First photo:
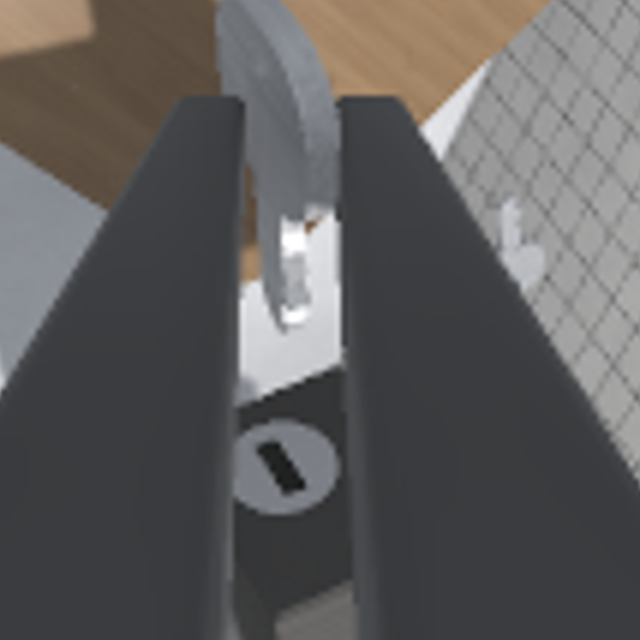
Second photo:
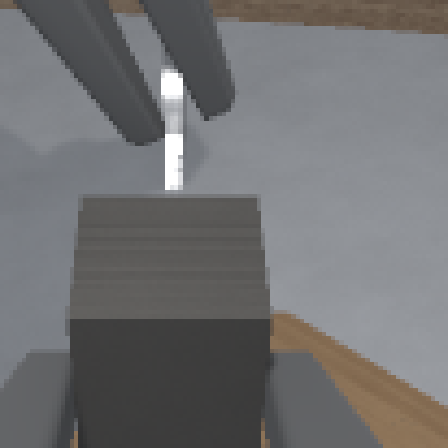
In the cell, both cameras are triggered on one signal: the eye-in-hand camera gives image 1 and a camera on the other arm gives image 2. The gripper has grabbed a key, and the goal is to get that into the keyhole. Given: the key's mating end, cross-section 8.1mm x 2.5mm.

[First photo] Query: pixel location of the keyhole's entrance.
(280, 467)

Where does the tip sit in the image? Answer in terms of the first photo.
(288, 324)

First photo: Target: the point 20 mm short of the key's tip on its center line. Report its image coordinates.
(281, 195)

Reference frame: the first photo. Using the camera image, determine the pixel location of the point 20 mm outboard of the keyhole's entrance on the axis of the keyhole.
(272, 369)

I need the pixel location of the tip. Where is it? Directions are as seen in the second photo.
(172, 194)

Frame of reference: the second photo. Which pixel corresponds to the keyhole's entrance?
(157, 295)

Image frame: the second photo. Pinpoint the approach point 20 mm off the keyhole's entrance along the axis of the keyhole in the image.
(159, 217)

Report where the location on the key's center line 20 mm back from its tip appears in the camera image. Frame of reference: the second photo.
(174, 134)

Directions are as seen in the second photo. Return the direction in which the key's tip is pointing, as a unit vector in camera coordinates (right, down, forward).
[-0.01, 0.56, -0.83]

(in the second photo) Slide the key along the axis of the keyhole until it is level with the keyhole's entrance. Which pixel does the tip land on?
(173, 295)

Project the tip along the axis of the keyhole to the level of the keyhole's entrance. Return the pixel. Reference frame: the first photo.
(297, 459)

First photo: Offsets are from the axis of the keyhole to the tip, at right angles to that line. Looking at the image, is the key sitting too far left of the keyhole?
No

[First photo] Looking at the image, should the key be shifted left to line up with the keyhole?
Yes

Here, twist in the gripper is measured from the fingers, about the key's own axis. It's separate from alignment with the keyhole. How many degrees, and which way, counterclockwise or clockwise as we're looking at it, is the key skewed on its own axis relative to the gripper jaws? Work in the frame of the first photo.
25 degrees counterclockwise

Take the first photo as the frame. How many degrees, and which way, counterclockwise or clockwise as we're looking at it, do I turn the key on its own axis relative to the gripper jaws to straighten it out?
25 degrees clockwise

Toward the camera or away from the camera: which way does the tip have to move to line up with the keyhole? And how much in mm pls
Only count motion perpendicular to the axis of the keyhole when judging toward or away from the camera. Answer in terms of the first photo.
1 mm toward
